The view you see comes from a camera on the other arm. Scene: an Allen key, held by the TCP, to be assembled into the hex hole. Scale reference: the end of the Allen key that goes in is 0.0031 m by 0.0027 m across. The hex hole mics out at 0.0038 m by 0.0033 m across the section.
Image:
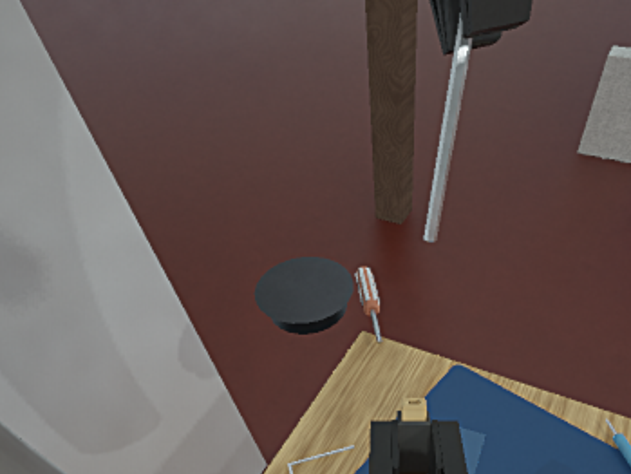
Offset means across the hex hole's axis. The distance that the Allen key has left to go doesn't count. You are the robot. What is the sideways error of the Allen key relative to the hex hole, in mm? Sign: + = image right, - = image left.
+2.4 mm

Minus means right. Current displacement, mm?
-2.4 mm

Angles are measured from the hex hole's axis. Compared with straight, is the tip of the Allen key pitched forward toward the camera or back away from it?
The tip is pitched back away from the camera.

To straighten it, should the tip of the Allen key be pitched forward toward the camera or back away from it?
The tip should be pitched forward toward the camera.

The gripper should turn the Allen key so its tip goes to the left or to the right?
So the tip goes to the right.

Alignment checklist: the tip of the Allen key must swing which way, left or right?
right

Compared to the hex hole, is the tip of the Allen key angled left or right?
Left.
